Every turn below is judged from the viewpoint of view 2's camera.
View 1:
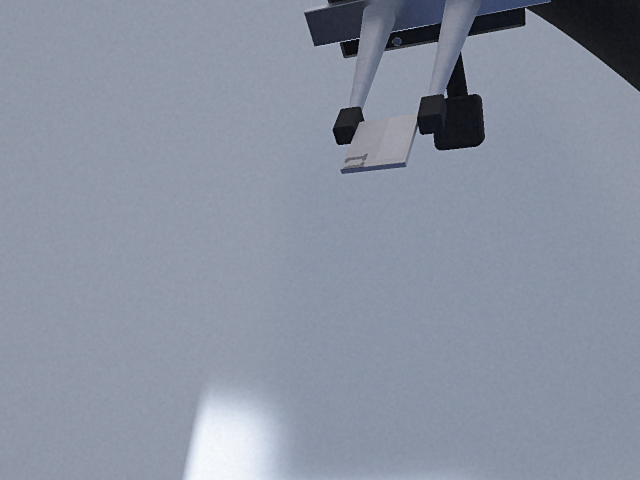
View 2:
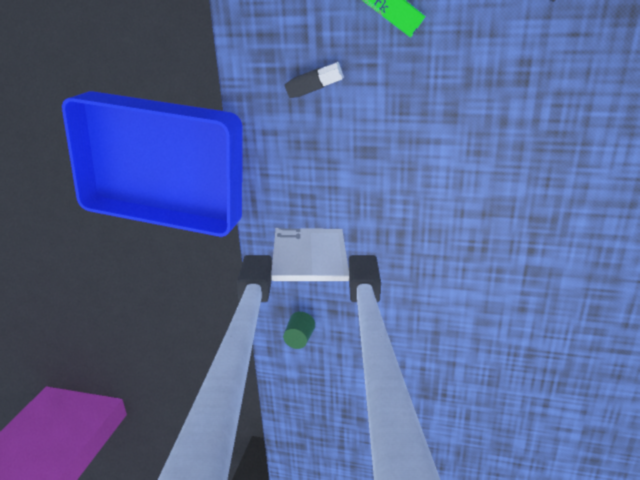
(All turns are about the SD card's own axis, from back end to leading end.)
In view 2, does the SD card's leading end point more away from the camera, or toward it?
away
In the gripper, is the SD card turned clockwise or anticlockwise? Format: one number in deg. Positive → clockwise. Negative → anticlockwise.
+2
